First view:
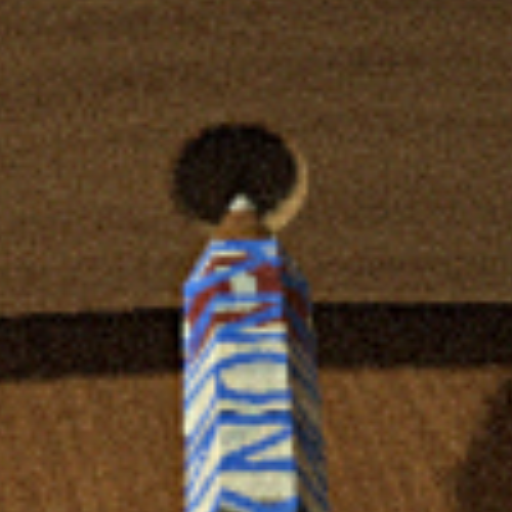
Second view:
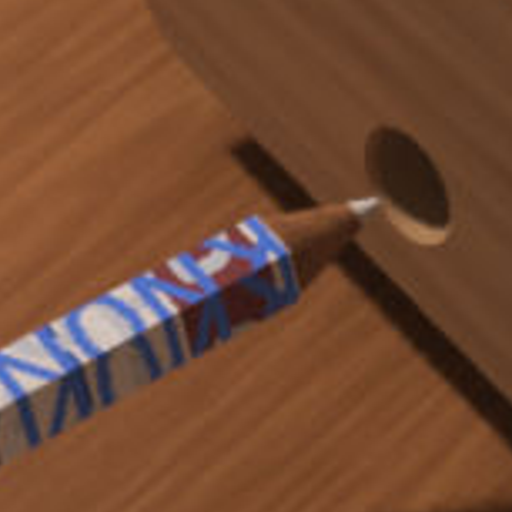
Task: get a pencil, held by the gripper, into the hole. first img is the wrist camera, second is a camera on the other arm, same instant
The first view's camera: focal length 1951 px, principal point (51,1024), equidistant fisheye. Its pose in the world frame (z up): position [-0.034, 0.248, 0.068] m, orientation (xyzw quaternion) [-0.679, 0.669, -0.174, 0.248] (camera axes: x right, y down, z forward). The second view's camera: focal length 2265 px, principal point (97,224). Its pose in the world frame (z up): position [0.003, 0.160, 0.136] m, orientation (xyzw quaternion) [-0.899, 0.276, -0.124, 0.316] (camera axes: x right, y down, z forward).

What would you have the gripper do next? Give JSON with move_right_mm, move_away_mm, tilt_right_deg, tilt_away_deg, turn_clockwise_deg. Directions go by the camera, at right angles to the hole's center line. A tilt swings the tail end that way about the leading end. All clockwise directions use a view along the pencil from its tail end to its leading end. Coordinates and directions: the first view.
{"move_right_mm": -0.3, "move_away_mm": 0.2, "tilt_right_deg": 0, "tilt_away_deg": 0, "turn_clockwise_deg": 0}
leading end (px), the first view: (242,201)
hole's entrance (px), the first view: (237,181)
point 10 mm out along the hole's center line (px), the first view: (240,245)
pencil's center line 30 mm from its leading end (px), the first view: (253,425)
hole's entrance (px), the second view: (406,185)
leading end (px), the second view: (377,203)
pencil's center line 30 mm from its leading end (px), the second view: (98,354)
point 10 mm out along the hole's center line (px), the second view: (318,233)
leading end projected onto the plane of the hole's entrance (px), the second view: (409,186)
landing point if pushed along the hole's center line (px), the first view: (240,179)
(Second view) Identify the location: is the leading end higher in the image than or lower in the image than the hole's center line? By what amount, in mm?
lower, 0.2 mm
